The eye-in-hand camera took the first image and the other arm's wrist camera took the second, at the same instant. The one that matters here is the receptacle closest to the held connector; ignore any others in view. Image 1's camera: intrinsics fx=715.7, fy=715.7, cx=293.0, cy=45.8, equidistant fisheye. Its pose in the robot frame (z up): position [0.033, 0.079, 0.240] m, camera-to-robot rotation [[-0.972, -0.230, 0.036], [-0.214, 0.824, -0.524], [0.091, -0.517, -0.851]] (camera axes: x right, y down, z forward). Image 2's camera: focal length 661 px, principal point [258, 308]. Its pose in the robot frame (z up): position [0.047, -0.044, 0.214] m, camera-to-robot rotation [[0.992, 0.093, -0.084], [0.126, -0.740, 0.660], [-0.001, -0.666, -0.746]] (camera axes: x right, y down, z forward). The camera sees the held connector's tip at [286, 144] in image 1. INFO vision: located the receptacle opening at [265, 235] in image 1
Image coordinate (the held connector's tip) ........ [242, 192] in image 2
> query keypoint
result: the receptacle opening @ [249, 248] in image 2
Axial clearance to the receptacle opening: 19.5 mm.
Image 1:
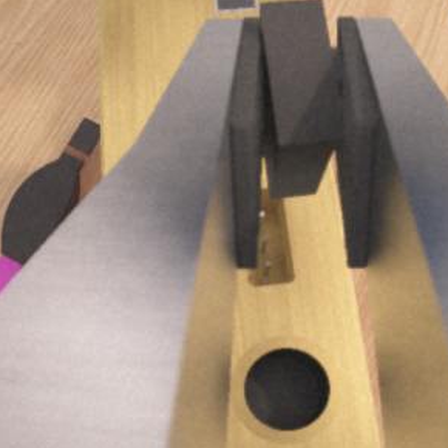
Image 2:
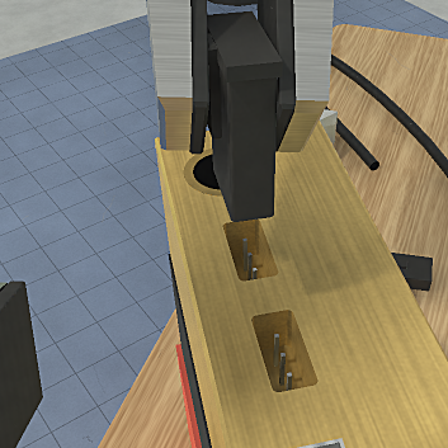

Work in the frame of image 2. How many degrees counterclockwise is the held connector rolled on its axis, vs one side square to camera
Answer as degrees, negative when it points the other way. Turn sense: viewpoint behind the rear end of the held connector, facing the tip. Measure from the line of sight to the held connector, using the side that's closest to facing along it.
+11.9
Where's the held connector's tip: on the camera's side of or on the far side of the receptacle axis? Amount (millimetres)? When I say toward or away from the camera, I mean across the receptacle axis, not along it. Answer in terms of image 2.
Camera's side, 8 mm
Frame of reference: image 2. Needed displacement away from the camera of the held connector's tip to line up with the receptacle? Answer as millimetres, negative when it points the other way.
+8
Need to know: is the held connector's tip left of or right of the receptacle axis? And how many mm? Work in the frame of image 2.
Left, 1 mm
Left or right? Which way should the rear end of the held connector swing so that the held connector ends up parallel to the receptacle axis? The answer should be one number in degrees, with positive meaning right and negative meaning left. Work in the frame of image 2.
-0.4
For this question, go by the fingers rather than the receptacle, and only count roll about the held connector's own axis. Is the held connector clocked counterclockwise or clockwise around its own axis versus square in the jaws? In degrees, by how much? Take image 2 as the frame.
Counterclockwise, 7.5 degrees
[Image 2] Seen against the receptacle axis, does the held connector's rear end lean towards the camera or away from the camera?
Away
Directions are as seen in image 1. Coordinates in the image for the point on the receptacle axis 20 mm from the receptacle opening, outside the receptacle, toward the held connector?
[274, 195]
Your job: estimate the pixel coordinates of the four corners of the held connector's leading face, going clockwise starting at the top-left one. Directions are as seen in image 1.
[255, 95], [301, 91], [317, 195], [269, 200]
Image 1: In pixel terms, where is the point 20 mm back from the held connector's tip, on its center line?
[298, 85]
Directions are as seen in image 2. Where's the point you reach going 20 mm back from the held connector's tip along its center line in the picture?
[240, 70]
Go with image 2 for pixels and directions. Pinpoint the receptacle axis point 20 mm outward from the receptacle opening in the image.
[248, 160]
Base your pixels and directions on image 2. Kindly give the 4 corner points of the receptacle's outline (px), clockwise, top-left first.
[221, 223], [258, 217], [279, 275], [239, 281]
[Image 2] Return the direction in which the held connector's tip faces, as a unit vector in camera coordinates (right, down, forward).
[-0.01, 0.71, 0.70]
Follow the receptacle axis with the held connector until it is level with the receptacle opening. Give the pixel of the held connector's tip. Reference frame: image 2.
[244, 278]
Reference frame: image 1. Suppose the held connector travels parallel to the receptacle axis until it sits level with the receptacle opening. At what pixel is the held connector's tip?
[276, 191]
